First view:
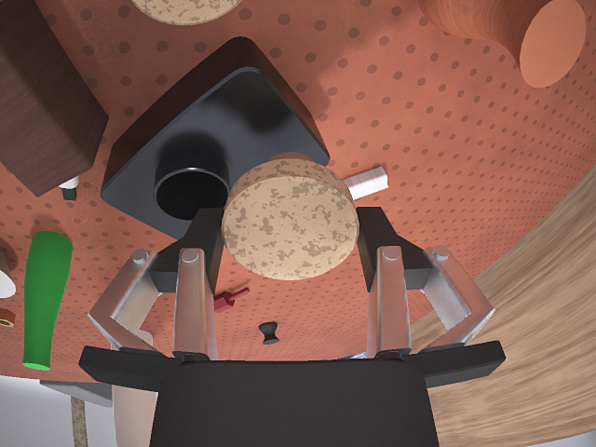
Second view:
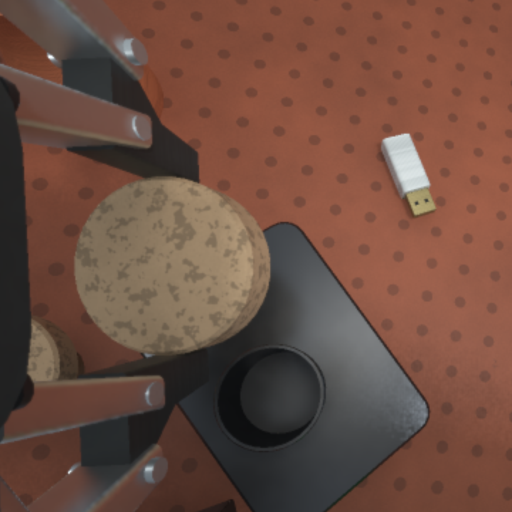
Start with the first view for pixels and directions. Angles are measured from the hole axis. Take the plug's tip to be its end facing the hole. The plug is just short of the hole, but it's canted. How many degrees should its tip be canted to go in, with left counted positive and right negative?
+12°
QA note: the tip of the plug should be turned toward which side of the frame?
Left
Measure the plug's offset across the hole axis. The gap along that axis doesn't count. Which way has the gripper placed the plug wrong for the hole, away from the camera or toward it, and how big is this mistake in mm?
Toward the camera, 11.3 mm.
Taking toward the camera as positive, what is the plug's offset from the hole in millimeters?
11.3 mm
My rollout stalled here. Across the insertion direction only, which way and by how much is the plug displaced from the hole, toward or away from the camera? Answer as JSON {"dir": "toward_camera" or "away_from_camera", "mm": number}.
{"dir": "toward_camera", "mm": 11.3}
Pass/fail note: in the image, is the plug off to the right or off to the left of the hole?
Off to the right
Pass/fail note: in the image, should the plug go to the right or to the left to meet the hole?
To the left
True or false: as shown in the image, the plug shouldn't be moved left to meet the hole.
False
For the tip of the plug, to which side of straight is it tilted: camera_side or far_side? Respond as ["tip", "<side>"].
["tip", "far_side"]
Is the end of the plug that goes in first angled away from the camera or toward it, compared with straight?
away
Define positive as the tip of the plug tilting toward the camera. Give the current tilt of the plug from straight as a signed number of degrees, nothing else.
-14
